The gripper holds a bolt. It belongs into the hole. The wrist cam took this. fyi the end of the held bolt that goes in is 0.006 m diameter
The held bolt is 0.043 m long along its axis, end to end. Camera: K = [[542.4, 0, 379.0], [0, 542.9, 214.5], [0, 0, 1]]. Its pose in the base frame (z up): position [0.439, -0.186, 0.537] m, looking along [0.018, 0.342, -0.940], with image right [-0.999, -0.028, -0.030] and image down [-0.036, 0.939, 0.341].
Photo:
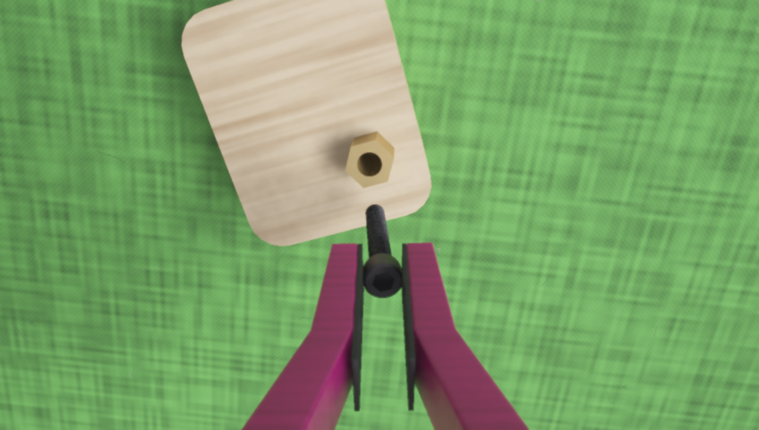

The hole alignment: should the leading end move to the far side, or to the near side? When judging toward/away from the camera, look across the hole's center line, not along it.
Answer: near side
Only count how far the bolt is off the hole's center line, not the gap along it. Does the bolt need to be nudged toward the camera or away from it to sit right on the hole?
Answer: Toward it
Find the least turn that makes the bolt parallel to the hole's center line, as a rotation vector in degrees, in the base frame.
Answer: [2, 5, 0]
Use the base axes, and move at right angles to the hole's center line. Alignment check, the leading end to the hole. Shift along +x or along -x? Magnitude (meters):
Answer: +x, 0.0020 m
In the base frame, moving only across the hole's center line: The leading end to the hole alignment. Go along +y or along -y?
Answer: -y
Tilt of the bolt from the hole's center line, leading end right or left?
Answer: left
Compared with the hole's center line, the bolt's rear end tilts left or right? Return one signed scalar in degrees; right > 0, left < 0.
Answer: 5
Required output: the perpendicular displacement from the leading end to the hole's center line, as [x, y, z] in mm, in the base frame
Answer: [2.0, -14.7, 0.0]
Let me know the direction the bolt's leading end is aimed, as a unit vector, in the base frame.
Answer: [0.08, -0.03, -1.00]
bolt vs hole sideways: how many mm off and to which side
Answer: 3.6 mm, right
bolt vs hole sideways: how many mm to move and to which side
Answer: 3.6 mm, left
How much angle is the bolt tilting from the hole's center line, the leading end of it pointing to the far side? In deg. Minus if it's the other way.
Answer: -1
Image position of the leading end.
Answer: (374, 212)
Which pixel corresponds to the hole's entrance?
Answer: (369, 164)
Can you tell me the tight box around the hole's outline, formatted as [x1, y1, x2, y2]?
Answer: [357, 152, 382, 176]
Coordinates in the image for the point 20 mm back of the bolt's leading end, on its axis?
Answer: (378, 240)
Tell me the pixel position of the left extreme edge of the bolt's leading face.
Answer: (365, 211)
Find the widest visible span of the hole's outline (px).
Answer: 25 px
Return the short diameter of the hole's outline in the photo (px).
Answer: 24 px
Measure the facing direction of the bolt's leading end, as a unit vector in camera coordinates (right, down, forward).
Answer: [-0.05, -0.37, 0.93]
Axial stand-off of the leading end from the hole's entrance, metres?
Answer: Hard to tell when looking along the axis: roughly 0.0000 to 0.0130 m. A side view would settle it.
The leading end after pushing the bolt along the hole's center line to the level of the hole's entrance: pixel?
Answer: (375, 211)
